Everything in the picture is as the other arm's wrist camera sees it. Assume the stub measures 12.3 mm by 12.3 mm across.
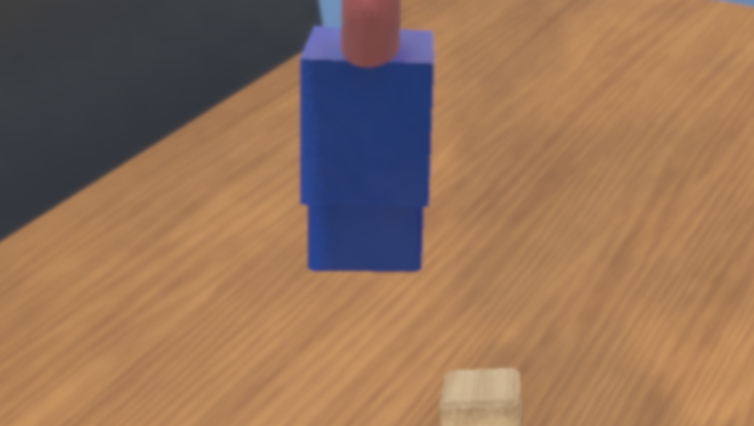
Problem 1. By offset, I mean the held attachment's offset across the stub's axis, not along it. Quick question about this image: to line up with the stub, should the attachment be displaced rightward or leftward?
It should be displaced rightward.
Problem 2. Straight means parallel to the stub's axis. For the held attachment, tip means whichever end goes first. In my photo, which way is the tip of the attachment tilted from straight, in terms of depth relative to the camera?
Away from the camera
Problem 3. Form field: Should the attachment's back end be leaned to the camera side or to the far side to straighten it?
The back end should be leaned 6° to the far side.
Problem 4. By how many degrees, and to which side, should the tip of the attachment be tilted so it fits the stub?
5° to the right
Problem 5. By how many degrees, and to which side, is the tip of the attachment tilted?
5° to the left
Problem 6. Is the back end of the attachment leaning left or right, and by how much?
Right, 5°
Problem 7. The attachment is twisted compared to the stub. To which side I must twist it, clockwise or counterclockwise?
Clockwise
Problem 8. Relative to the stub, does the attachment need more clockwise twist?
Yes.
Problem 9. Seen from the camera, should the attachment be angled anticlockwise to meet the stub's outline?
No
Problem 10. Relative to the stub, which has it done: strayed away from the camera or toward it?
away
